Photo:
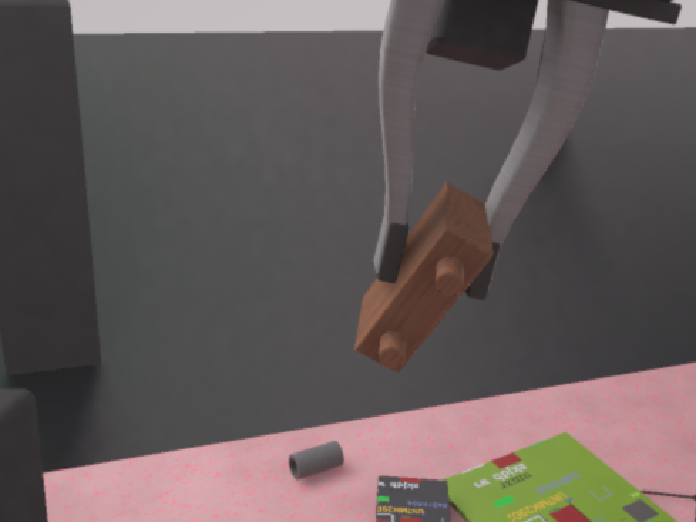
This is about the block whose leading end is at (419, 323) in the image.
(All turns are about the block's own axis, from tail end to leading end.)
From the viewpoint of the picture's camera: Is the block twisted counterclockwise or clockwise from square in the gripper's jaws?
Clockwise
